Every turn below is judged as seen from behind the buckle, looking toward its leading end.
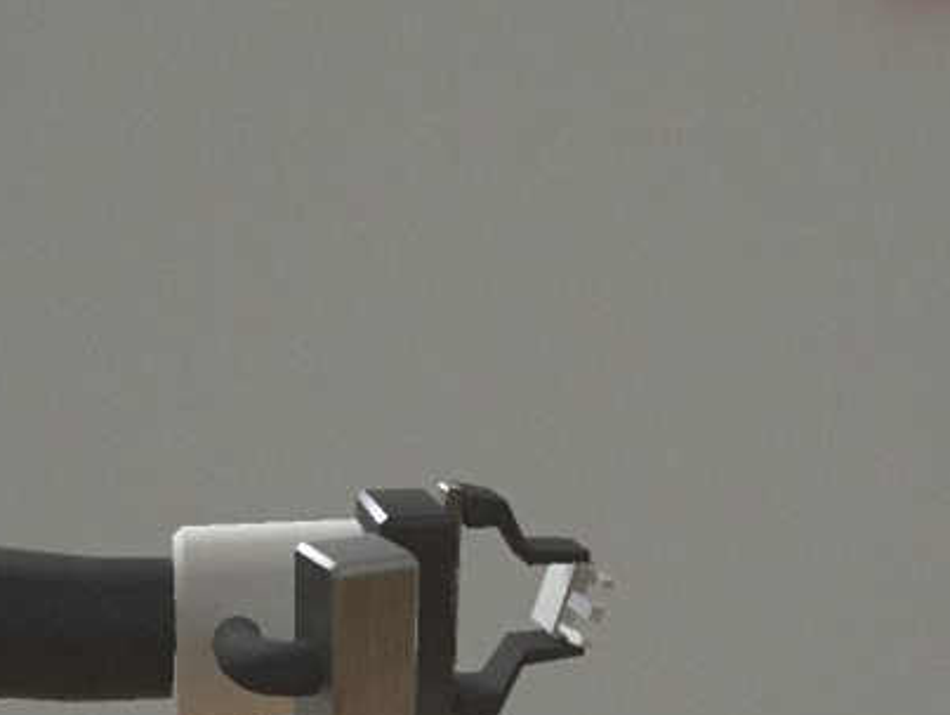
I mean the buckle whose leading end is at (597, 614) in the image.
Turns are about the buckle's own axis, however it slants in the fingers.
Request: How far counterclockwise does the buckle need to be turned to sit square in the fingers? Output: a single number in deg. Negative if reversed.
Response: -19
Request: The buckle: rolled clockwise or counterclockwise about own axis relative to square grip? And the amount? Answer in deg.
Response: Counterclockwise, 19 degrees
